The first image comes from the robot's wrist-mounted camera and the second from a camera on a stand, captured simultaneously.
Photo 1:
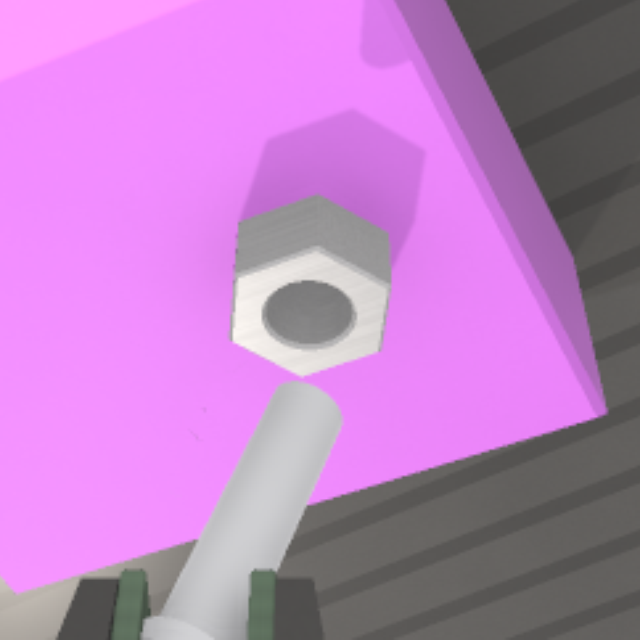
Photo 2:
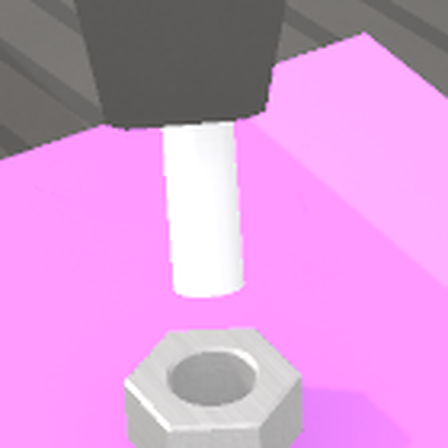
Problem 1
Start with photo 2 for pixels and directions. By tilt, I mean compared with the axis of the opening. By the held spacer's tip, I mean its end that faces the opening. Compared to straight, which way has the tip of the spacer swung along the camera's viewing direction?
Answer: Toward the camera
